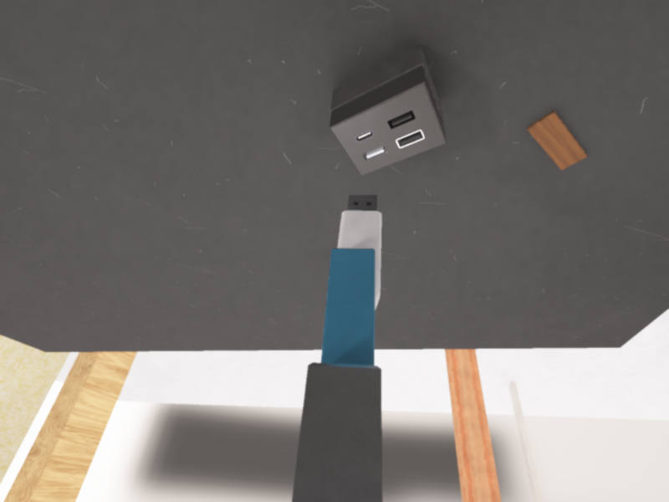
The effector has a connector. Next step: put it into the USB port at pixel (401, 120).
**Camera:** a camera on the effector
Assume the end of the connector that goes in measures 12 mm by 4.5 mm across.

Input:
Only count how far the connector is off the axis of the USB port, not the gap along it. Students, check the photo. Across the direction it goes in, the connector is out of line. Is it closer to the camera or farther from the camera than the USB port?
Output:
Farther

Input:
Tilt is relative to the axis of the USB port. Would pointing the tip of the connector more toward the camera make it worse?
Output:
No

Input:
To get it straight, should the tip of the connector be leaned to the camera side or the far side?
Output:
Lean it 4° to the camera side.

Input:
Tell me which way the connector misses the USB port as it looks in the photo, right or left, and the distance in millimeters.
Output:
Left, 17.6 millimeters

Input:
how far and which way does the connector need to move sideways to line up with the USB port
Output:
17.6 mm right

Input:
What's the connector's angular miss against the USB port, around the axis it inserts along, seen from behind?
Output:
26 degrees clockwise
